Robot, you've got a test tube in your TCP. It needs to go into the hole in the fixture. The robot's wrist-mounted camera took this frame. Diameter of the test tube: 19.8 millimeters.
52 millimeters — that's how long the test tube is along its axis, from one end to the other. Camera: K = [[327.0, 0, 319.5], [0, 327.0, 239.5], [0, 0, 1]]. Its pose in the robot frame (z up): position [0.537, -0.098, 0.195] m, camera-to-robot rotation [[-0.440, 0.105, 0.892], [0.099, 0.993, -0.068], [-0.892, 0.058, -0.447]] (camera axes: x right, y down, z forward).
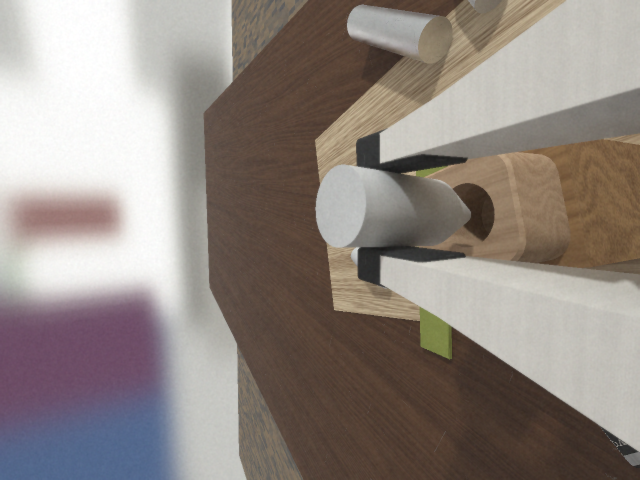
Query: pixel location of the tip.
(464, 215)
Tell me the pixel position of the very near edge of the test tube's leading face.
(471, 215)
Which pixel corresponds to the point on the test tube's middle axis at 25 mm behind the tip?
(412, 211)
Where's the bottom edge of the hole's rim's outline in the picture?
(465, 247)
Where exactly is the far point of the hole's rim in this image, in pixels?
(440, 216)
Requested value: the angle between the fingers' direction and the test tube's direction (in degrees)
83.1
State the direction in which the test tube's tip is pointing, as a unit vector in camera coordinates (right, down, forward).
[0.83, 0.00, 0.56]
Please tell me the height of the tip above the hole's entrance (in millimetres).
5
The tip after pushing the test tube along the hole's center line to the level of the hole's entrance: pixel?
(474, 214)
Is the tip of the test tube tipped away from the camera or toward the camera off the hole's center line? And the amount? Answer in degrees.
7.1° away
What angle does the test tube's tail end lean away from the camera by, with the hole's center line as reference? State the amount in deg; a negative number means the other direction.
-7.1
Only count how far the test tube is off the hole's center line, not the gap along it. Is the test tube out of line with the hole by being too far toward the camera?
Yes
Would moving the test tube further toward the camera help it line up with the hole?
No
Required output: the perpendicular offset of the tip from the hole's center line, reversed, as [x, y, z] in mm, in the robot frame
[3.9, -0.5, 0.0]
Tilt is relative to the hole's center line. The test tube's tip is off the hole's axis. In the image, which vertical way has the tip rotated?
Down
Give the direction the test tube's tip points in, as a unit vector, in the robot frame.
[0.13, 0.04, -0.99]
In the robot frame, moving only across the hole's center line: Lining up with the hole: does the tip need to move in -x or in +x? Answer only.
+x
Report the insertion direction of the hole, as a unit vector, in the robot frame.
[0.00, 0.00, -1.00]
